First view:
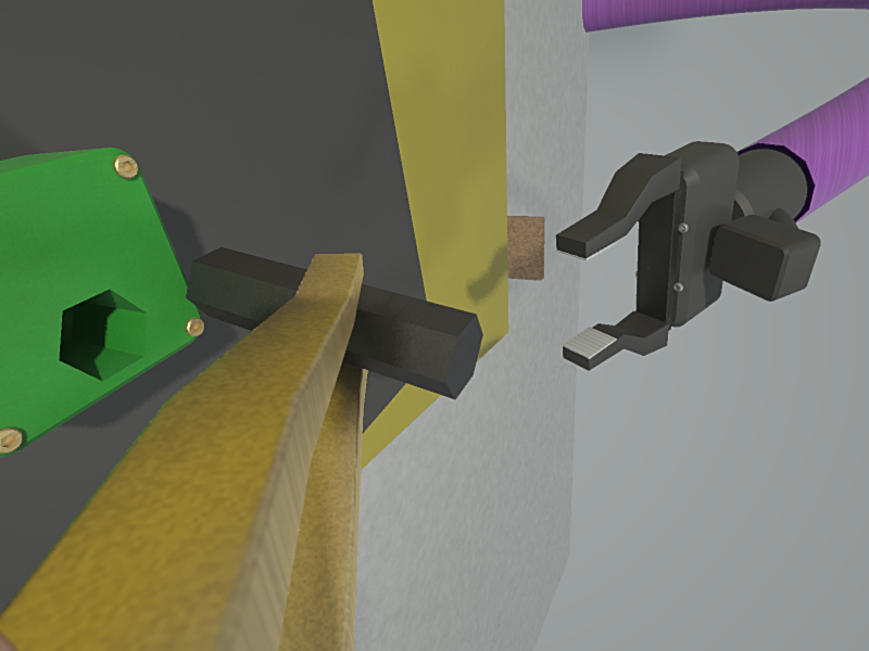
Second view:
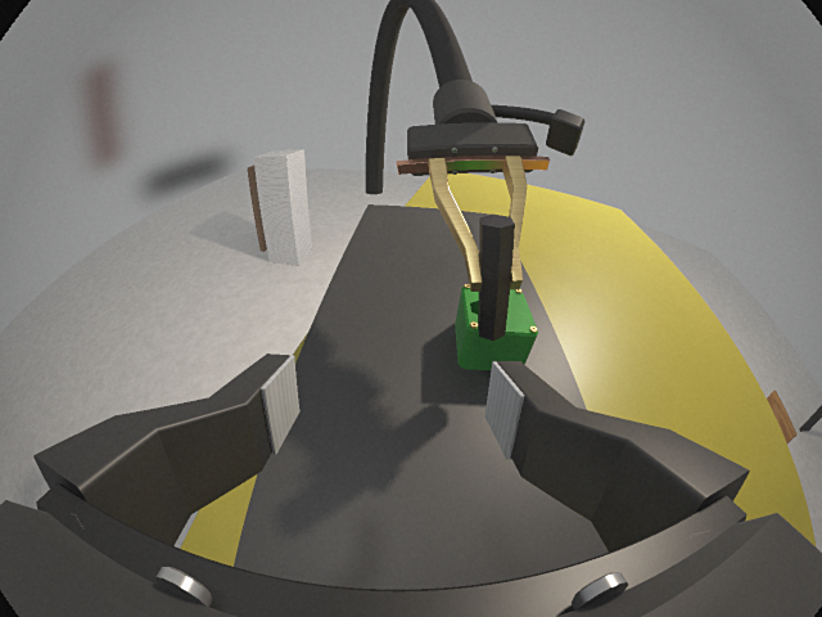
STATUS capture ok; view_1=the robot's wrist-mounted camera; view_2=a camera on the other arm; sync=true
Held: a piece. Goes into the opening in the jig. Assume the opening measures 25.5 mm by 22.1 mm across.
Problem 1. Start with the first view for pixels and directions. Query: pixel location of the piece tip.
(214, 281)
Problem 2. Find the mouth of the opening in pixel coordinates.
(106, 335)
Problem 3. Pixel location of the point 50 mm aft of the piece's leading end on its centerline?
(344, 320)
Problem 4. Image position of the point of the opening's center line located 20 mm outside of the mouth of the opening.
(150, 345)
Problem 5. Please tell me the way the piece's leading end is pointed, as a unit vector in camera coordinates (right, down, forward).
[-0.89, -0.25, 0.38]
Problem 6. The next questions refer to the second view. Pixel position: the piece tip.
(491, 330)
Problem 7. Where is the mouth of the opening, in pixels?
(483, 308)
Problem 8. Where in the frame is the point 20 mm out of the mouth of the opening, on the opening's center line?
(488, 288)
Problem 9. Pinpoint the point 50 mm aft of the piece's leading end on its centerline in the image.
(494, 273)
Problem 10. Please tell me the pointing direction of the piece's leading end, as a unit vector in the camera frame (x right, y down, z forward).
[0.10, 0.77, 0.63]
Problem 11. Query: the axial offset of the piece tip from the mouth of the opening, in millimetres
5 mm
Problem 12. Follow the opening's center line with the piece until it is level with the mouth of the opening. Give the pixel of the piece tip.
(489, 335)
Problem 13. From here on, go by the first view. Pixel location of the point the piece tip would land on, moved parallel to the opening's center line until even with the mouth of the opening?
(204, 280)
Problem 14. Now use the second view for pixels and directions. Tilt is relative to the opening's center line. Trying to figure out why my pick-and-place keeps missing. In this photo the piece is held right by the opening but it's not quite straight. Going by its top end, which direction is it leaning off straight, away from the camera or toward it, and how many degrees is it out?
Toward the camera, 3°
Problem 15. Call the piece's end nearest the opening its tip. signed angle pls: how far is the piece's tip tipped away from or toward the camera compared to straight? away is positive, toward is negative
+3°
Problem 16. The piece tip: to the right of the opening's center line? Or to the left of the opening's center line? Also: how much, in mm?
right, 11 mm
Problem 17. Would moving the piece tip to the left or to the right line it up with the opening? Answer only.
left
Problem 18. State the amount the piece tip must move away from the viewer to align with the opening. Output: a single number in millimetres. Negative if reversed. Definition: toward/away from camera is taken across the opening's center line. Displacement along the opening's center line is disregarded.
32
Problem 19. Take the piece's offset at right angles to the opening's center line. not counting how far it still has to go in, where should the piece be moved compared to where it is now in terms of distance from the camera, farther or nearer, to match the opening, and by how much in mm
farther, 32 mm
